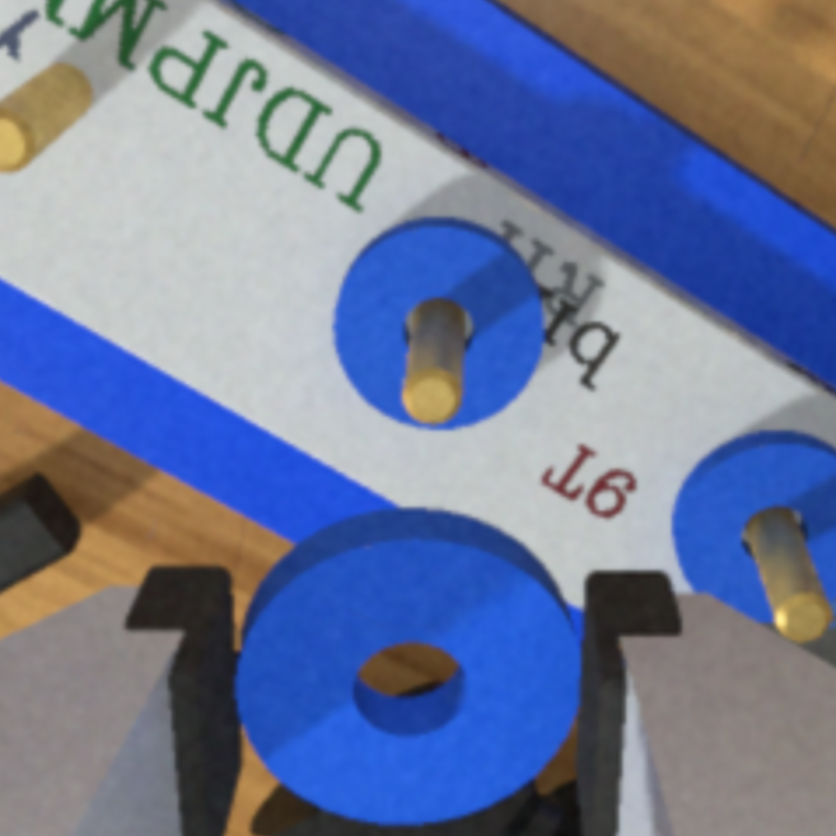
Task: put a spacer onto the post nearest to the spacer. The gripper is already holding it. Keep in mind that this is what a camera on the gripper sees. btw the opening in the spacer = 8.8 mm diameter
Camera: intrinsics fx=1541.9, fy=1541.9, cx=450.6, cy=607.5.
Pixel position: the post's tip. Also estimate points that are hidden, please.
(432, 399)

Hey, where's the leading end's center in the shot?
(406, 652)

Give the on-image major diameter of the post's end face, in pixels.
44

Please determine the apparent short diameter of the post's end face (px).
41

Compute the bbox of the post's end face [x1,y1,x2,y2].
[410, 378, 454, 419]

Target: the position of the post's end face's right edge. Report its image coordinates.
(454, 401)

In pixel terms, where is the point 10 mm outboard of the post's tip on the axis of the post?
(429, 433)

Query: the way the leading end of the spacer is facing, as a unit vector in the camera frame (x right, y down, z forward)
[-0.08, -0.53, 0.84]

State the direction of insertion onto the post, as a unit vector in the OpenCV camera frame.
[0.02, -0.48, 0.87]

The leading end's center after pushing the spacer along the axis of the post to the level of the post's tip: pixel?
(431, 391)

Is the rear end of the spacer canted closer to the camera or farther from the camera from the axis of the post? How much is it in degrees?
3° farther

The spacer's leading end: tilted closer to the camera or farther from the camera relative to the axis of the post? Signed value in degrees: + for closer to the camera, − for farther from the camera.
3

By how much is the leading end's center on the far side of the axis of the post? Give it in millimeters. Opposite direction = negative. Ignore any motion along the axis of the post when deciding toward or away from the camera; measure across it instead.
-0.9

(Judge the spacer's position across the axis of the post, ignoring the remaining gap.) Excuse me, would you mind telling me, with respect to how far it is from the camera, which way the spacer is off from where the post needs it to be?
Too near the camera
